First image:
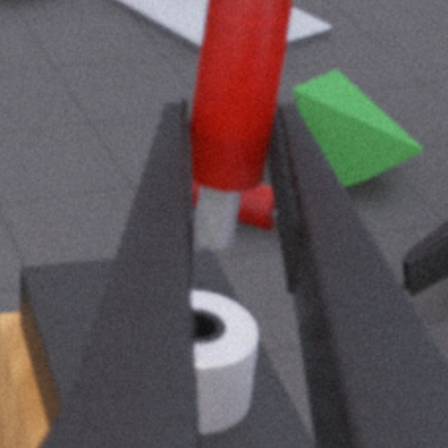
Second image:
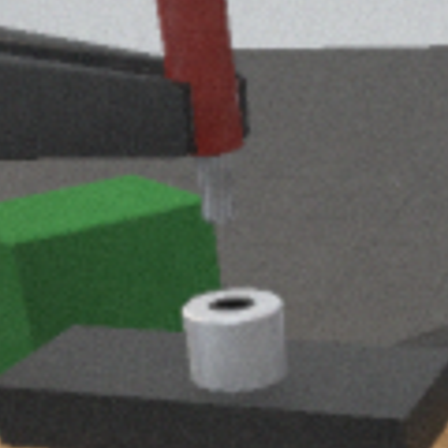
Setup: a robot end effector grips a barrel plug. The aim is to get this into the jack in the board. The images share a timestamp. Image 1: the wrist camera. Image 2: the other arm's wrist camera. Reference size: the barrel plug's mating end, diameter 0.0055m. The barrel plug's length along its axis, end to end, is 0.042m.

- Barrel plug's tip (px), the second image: (220, 220)
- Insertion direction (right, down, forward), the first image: [-0.05, 0.88, 0.46]
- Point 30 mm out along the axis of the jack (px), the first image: (214, 138)
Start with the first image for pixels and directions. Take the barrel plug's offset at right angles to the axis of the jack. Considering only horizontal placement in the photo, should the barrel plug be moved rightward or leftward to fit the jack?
It should be moved leftward.
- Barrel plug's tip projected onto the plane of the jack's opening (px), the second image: (230, 306)
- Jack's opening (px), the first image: (196, 325)
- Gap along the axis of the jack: 14 mm
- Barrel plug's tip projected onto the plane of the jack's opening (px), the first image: (204, 324)
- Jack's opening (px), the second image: (232, 304)
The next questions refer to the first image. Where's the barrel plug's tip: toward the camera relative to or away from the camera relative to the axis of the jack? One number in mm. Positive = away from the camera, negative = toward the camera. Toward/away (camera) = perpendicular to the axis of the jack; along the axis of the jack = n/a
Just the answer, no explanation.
1
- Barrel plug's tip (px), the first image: (212, 241)
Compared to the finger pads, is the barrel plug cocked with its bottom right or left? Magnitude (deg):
Left, 6 degrees
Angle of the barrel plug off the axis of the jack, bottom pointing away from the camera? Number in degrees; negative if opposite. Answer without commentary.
-1
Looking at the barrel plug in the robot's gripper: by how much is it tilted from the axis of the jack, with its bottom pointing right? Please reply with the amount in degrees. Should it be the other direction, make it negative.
-3
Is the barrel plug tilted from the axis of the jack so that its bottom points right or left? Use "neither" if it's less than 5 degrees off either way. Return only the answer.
neither
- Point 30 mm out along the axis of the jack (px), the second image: (210, 108)
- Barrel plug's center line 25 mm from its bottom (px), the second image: (197, 45)
